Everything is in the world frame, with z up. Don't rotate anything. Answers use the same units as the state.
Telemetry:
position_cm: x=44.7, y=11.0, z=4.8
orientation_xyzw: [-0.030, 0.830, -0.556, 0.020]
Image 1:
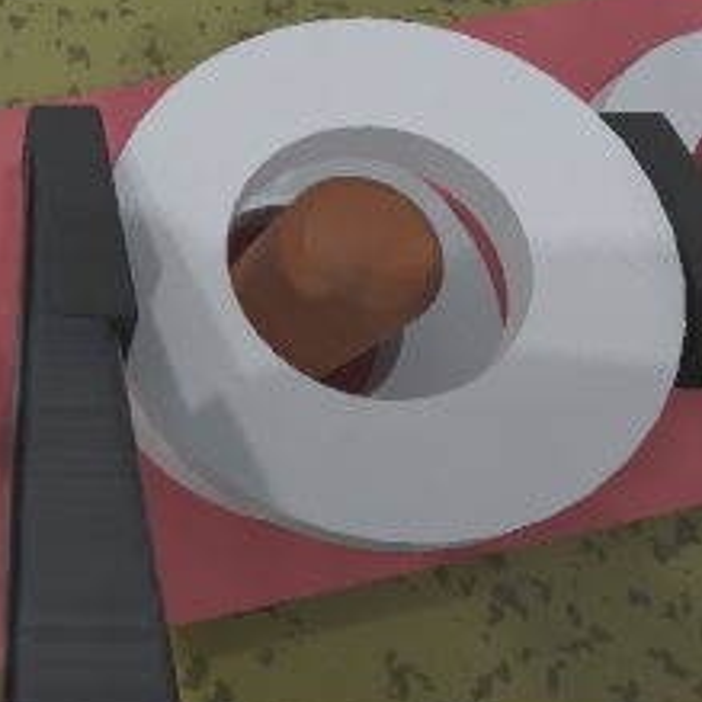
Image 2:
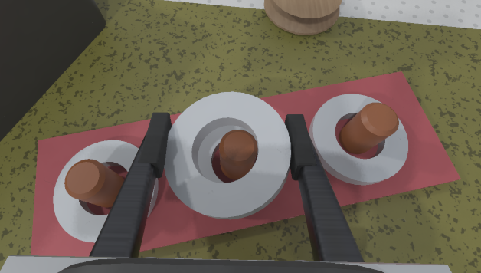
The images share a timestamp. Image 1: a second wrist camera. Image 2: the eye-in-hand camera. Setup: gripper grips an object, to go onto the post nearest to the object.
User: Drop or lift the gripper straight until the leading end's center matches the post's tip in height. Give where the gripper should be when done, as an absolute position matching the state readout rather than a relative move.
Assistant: x=44.7, y=11.0, z=4.1
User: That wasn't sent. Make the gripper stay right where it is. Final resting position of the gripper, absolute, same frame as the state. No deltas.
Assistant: x=44.7, y=11.0, z=4.8
